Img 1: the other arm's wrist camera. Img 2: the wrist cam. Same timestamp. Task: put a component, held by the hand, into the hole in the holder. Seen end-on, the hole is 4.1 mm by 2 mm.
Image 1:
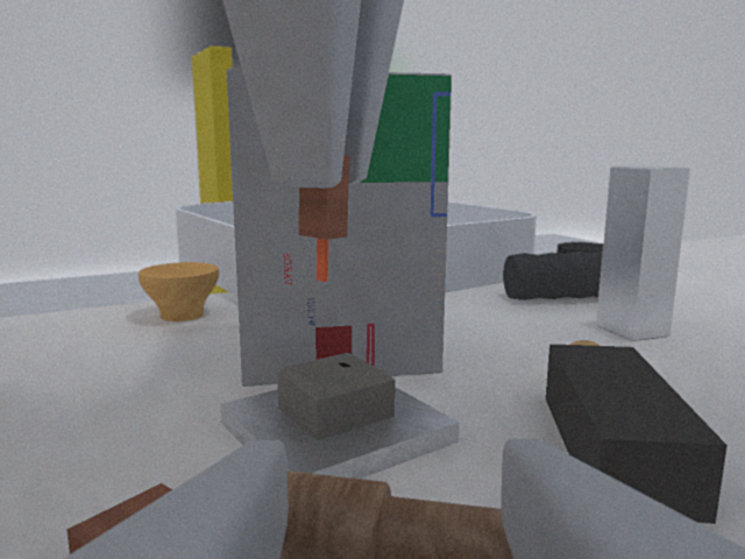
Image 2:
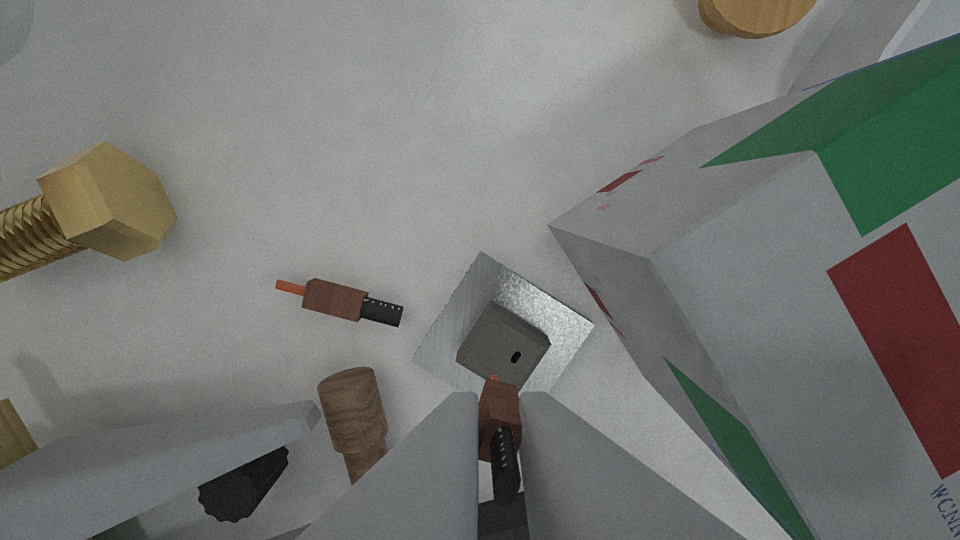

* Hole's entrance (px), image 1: (344, 364)
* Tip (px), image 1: (322, 280)
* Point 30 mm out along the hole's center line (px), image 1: (343, 256)
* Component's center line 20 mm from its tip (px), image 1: (323, 201)
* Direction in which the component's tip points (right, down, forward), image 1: [-0.04, 0.98, 0.20]
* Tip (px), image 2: (493, 380)
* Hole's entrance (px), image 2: (515, 357)
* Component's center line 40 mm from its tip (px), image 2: (504, 469)
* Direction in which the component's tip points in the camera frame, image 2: [-0.03, -0.17, 0.98]
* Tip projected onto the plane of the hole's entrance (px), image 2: (491, 350)
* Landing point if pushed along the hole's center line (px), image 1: (323, 373)
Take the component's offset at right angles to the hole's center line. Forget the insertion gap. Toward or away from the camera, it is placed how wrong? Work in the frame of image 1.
Too much toward the camera
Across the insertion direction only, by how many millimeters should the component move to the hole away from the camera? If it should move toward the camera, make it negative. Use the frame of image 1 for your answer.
+5.9 mm
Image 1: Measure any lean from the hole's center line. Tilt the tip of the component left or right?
Right
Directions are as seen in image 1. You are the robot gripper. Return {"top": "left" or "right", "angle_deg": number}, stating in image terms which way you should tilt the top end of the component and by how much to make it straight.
{"top": "left", "angle_deg": 2}
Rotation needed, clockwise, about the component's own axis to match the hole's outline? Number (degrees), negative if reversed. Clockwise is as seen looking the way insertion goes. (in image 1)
16
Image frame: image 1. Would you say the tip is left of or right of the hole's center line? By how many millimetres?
Left, 5.6 mm
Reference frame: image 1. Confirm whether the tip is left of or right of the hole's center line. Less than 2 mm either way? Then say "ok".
Left
